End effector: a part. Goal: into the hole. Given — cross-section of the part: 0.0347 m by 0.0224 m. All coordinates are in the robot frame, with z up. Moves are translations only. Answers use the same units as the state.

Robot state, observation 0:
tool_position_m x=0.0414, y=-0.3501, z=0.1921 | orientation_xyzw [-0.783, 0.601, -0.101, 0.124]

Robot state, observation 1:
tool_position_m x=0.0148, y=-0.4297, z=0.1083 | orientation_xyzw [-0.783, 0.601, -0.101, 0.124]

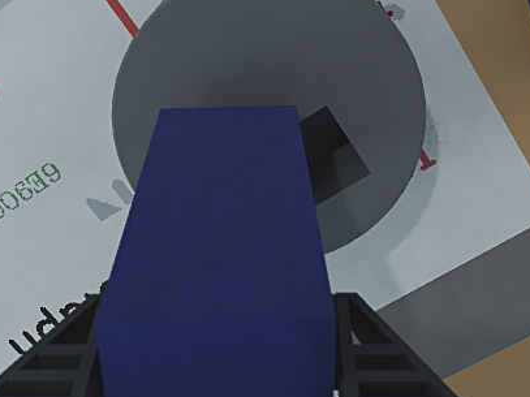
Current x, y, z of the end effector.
x=0.0148, y=-0.4297, z=0.1083
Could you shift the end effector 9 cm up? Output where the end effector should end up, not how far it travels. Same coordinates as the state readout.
x=0.0148, y=-0.4297, z=0.1983
